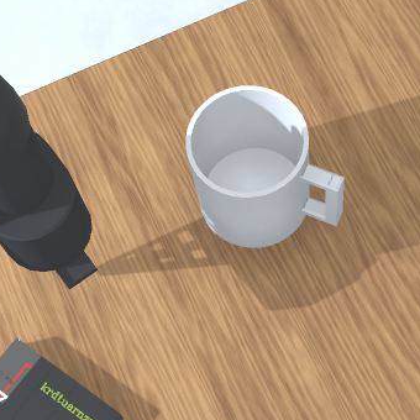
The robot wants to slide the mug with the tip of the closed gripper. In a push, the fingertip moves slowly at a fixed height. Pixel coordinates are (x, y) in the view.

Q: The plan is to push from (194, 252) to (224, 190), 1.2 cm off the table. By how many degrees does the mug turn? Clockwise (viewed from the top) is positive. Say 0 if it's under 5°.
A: 23
